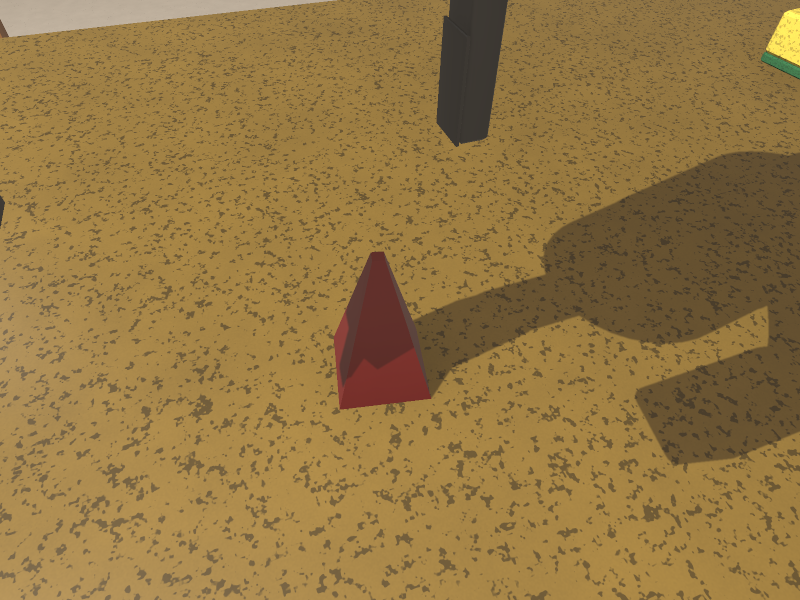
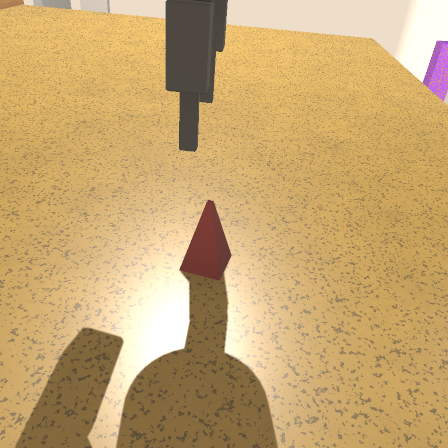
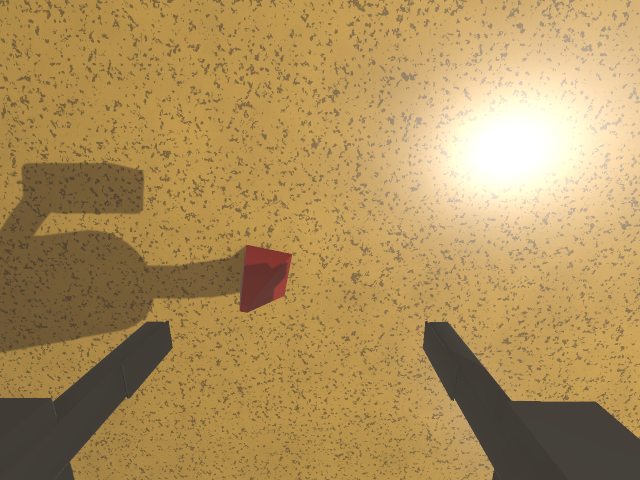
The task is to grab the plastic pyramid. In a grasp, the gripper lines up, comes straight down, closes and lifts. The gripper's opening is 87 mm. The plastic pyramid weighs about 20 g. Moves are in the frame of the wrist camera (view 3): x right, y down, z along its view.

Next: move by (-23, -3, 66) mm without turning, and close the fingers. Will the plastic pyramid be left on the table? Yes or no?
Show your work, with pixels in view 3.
Open fingertips: (191, 290) and (341, 290)
Their height above the table: 37 mm
Way in: clear.
The fingers overlap it by 19 mm from their tips.
Width at the pads: 14 mm
Once gripped, the pads press on it about 15° from head-on.
Weight: about 20 g
Center of mass: (260, 279), 1 mm horizontally from the middle of where it's gripped
The pads can hold that.
Answer: No
